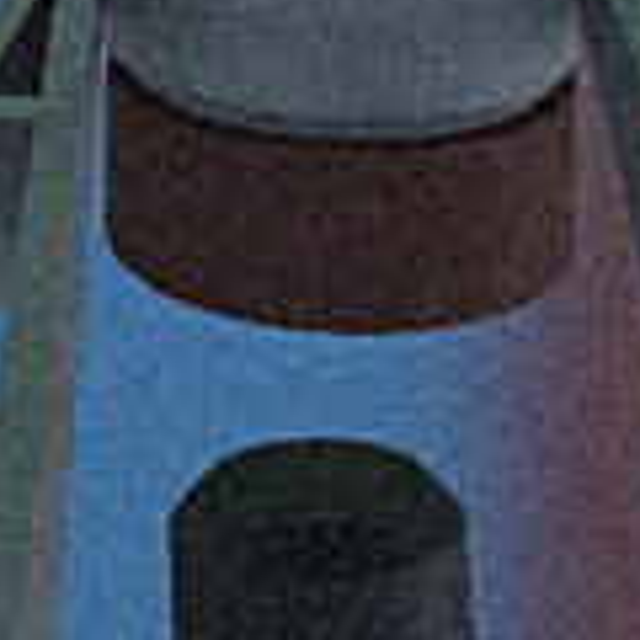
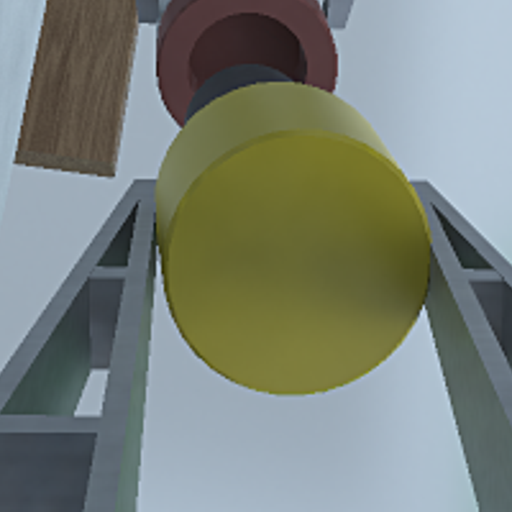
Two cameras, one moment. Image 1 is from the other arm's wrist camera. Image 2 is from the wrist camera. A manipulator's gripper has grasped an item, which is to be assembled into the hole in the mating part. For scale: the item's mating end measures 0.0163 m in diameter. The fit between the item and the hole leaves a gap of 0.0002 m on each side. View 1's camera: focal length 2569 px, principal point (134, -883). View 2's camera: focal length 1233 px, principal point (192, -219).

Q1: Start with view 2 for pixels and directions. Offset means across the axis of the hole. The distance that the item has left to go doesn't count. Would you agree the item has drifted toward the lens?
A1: No
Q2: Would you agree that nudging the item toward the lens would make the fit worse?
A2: No
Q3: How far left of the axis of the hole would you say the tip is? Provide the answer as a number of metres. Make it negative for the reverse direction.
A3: 0.0013
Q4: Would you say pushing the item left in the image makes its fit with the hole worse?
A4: Yes
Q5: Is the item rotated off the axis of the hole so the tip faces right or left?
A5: left
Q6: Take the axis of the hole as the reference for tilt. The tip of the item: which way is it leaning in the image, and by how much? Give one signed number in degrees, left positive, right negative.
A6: 4°
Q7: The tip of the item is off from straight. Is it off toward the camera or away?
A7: away
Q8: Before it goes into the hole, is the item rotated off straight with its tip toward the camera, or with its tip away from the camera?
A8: It's rotated with its tip away from the camera.
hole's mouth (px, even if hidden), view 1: (337, 236)
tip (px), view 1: (315, 479)
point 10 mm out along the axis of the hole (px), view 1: (336, 424)
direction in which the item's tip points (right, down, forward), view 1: [-0.04, -0.99, 0.15]
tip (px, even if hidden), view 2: (245, 121)
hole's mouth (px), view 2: (247, 69)
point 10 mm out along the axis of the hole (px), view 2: (252, 99)
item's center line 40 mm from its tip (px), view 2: (298, 260)
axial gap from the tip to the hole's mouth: 0.0136 m
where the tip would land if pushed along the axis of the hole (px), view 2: (239, 79)
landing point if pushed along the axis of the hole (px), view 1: (317, 226)
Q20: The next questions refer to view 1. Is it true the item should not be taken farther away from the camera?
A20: Yes
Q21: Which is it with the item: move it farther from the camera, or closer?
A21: Move it closer to the camera, 1.4 mm.
